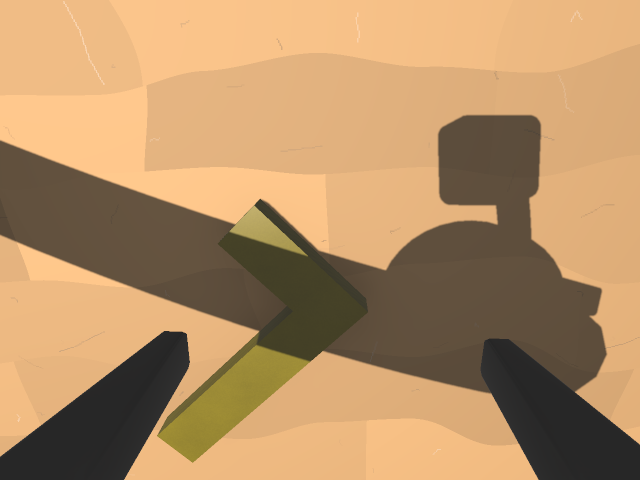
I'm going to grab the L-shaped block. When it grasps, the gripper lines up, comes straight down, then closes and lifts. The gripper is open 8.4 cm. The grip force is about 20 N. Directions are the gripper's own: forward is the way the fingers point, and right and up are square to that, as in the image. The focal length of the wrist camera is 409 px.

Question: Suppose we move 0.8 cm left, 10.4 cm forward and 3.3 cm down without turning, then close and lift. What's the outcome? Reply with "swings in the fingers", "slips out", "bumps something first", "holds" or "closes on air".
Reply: holds

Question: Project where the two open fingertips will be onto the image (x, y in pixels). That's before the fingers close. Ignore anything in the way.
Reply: (243, 296) and (395, 299)

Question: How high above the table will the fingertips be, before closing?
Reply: 0.8 cm
